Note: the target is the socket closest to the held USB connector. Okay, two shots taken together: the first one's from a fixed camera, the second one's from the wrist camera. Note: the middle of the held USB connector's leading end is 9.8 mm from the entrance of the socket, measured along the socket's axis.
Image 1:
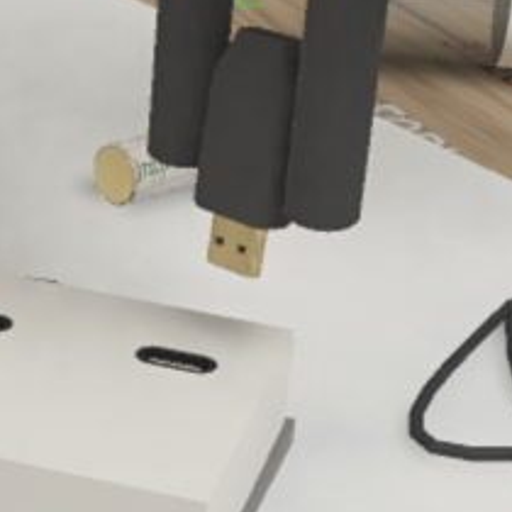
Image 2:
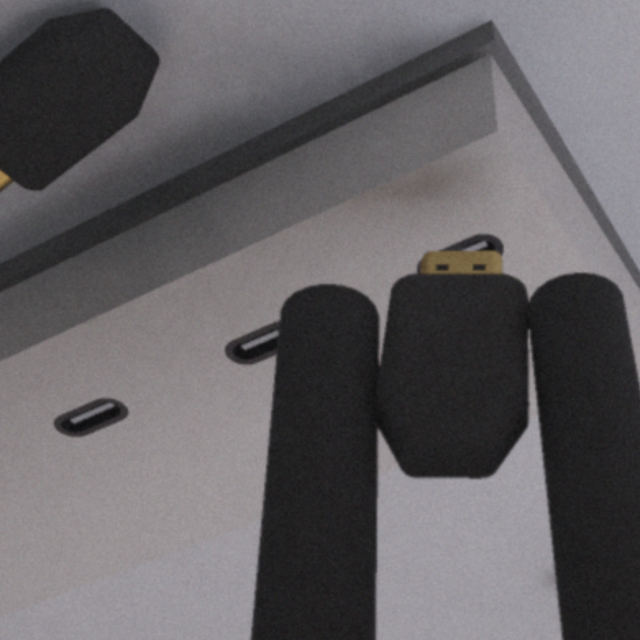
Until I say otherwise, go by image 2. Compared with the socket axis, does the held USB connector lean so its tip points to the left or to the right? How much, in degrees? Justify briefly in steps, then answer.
Tip at [462, 259]
20 mm back along its center line: [454, 384]
If it were straight, that would be at [471, 412]
The difference has a component of 15.2 px to the left
At about 11.17 px/mm, that's 15.2 / 11.17 = 1.4 mm
Its back end leans asin(1.4 / 20) = 4° that way, so its tip points to the right
Answer: Right, 4 degrees

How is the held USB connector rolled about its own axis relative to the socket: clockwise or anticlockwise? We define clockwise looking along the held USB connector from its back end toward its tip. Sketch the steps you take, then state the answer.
Across its tip, its midline runs from [422, 259] to [502, 259]
Matched to the socket, that would run from [427, 275] to [497, 244]
So it's rolled about 28° clockwise
Answer: Clockwise

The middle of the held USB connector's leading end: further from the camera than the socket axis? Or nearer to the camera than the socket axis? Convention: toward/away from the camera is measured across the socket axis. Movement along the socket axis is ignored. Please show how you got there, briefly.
Image 2: tip at [462, 259], socket at [460, 259]
Image 1: tip at [232, 269], socket at [176, 359]
Let g be the gap along the axis, d the offset away from image 2's camera, and s the offset to the right in image 2
s ≈ 0.2 mm
In image 2 it looks 0.1 mm out along the axis: 0.69 g + 0.72 d = 0.1
In image 1 it looks 11.9 mm out along the axis: 0.87 g - 0.37 d - 0.31 s = 11.9
Solving: g = 9.8 mm, d = -9.3 mm
Answer: Nearer

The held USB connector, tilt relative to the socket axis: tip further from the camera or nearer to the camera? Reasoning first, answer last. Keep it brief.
If it were straight, the held USB connector would be seen about 44° from end-on
It's seen about 33° from end-on
Its back end leans 44 - 33 = 11° nearer to the camera, so its tip points further from the camera
Answer: Further

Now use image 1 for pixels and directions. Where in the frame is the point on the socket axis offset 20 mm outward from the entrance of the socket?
[188, 215]

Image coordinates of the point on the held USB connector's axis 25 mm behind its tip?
[264, 73]

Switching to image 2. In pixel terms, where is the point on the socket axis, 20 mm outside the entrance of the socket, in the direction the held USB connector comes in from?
[467, 394]

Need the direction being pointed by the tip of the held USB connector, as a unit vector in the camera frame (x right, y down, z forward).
[0.00, -0.61, 0.79]

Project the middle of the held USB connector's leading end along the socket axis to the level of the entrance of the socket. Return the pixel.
[458, 197]

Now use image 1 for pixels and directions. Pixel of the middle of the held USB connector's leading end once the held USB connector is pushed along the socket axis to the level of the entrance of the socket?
[226, 337]
